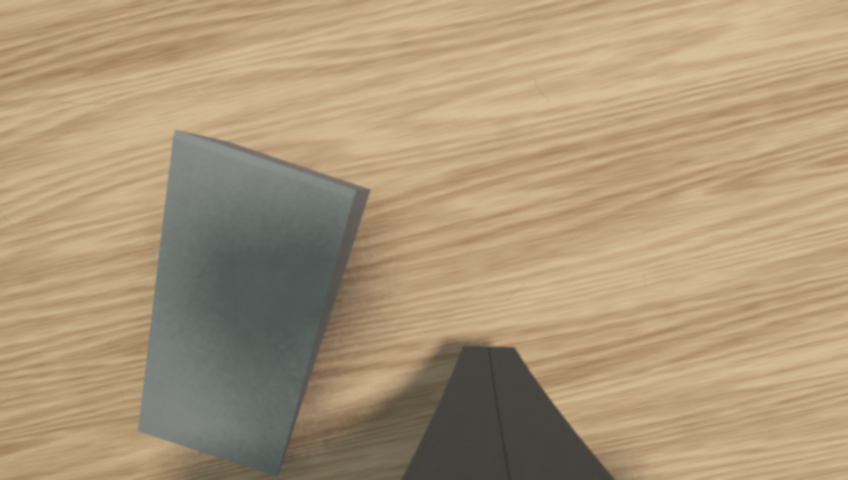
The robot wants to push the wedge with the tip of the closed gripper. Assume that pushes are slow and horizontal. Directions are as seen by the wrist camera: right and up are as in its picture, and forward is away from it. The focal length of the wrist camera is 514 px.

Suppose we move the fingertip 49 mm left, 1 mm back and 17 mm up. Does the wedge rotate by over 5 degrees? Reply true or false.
false

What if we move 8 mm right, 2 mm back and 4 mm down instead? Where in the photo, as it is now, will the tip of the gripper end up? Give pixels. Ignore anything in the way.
(516, 379)

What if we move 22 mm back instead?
(499, 383)
